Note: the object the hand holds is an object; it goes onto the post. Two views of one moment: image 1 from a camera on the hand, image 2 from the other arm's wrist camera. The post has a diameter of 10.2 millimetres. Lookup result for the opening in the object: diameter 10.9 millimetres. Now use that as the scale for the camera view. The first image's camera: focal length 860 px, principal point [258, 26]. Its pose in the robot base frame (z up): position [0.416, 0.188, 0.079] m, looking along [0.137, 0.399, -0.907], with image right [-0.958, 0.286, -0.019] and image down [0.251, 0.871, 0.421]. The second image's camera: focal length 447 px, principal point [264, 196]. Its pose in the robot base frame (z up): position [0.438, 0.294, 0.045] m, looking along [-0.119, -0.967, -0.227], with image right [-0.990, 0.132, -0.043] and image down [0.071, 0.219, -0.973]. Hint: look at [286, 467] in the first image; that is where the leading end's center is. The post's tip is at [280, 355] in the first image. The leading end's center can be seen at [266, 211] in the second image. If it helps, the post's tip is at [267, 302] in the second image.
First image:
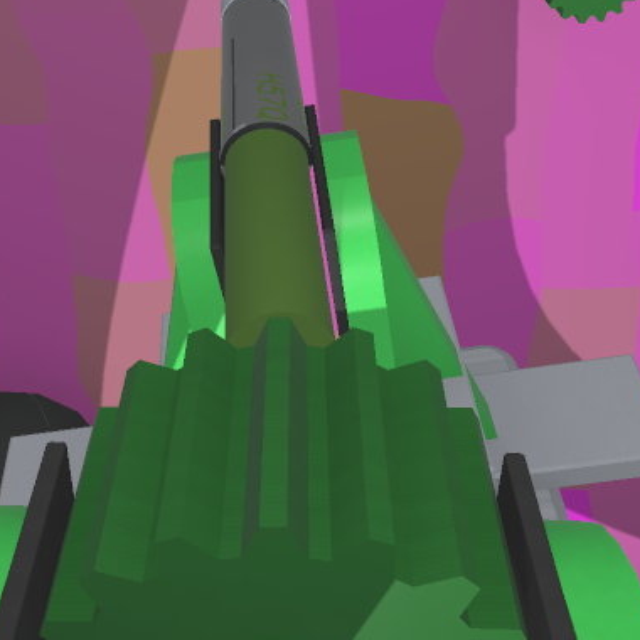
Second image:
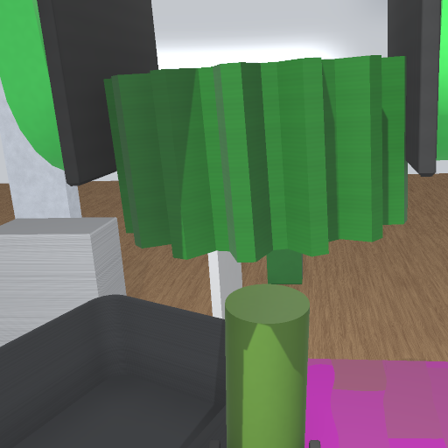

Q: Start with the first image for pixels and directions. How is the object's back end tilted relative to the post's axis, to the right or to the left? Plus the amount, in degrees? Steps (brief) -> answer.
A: Leading end at [286, 467]
10 mm back along its center line: [284, 599]
If it were straight, that would be at [296, 598]
The difference has a component of 11.5 px to the left
At about 14.76 px/mm, that's 11.5 / 14.76 = 0.8 mm
Its back end leans asin(0.8 / 10) = 5° that way, so its leading end points to the right
Answer: left, 5°

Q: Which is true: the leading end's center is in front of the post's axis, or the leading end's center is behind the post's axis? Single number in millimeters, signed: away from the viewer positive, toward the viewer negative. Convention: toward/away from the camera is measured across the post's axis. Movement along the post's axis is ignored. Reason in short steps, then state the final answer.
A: The first image: leading end at [286, 467], post at [280, 355]
The second image: leading end at [266, 211], post at [267, 302]
Let g be the gap along the axis, d the offset away from the first image's camera, and s the offset to the right in the first image
s ≈ -0.2 mm
In the first image it looks 8.2 mm out along the axis: 0.72 g + 0.69 d = 8.2
In the second image it looks 10.1 mm out along the axis: 0.89 g - 0.45 d - 0.04 s = 10.1
Solving: g = 11.4 mm, d = 0.0 mm
Answer: 0.0

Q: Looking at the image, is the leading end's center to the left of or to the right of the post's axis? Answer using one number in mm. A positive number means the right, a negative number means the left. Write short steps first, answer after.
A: Leading end at [286, 467], post at [280, 355]
Gap along the axis ≈ 11.3 mm
Pushed straight on, it lands at [278, 355]
Its miss has a component of 2.1 px to the left
Scale that way ≈ 11.09 px/mm
Offset = 2.1 / 11.09 = 0.2 mm
Answer: -0.2

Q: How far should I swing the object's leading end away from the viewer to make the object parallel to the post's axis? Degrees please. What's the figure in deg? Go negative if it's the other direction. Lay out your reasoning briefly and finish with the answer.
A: If it were straight, the object would be seen about 52° from end-on
It's seen about 53° from end-on
Its back end leans 53 - 52 = 1° away from the viewer, so its leading end points toward the viewer
Answer: 1
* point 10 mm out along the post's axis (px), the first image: [287, 452]
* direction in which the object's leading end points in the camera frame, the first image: [0.04, -0.43, 0.90]
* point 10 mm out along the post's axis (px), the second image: [268, 222]
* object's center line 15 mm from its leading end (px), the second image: [257, 75]
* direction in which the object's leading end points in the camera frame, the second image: [0.07, 0.97, 0.23]
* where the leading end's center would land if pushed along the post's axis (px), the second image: [265, 302]

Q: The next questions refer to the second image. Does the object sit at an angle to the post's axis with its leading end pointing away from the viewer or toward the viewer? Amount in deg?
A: 0°
